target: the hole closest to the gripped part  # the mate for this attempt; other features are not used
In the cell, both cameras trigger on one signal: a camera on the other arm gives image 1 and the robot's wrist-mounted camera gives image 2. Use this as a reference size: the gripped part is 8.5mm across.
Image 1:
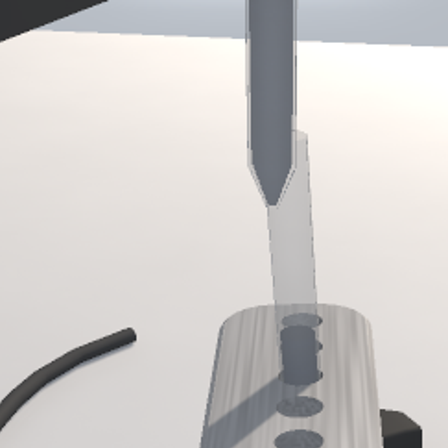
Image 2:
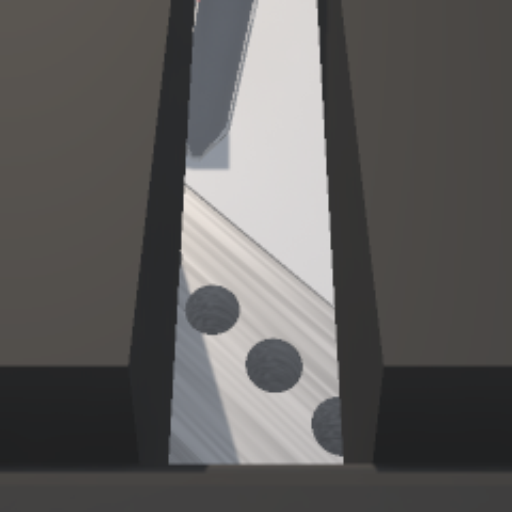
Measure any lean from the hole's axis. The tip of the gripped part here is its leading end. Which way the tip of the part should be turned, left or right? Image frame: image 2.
It should be turned to the right.
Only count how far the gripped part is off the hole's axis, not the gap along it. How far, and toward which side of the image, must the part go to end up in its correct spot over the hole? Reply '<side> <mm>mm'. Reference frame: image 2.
right 3.7mm
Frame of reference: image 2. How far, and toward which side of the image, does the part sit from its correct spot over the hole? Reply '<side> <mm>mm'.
left 3.7mm
